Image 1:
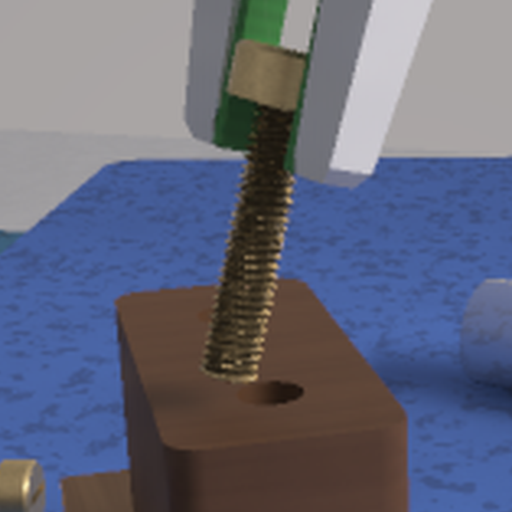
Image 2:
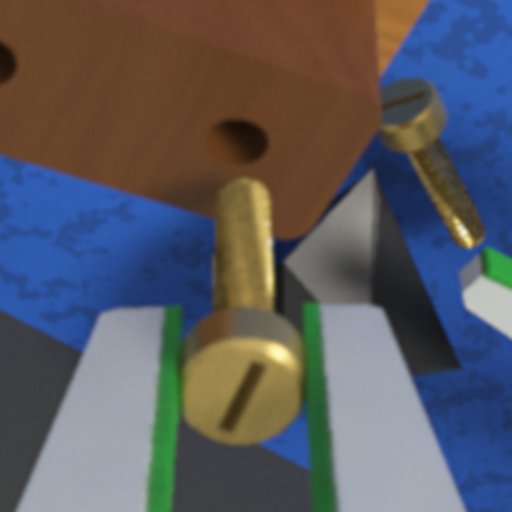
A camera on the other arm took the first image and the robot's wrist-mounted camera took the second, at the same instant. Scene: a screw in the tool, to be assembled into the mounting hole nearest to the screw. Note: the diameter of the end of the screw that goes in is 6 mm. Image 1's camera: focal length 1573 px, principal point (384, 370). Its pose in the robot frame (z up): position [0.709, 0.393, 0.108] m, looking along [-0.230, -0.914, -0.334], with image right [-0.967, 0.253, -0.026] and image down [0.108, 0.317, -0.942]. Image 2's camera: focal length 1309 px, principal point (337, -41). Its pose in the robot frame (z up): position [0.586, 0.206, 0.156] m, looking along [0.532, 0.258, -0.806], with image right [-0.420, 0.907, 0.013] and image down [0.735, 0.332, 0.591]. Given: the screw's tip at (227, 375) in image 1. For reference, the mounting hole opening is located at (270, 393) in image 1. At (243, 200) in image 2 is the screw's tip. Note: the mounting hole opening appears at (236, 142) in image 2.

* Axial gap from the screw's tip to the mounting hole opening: 3.5 mm
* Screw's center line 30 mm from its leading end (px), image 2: (242, 374)
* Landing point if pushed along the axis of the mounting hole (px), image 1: (229, 407)
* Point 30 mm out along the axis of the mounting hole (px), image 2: (220, 370)
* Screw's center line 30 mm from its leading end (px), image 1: (288, 82)
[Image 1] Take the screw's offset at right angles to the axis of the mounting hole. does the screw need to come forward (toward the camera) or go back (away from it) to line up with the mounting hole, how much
back, 3.6 mm
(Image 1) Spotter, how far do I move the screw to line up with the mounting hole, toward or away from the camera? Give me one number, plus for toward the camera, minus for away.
-3.6 mm
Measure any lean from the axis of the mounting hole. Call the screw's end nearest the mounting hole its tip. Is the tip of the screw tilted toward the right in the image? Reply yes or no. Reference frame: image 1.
no
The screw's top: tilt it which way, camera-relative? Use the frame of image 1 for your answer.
Toward the camera.
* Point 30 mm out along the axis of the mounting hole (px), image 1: (254, 106)
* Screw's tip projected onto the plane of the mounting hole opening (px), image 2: (244, 178)
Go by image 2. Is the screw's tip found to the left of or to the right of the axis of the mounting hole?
Right
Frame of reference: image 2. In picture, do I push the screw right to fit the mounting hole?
No
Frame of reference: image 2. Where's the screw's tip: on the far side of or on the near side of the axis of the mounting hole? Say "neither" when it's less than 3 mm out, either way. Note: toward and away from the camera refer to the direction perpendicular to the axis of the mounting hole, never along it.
Far side
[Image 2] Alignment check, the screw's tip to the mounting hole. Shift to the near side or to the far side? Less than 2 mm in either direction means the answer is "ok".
Near side
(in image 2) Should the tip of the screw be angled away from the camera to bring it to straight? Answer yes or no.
no
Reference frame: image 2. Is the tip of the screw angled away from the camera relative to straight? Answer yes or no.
yes
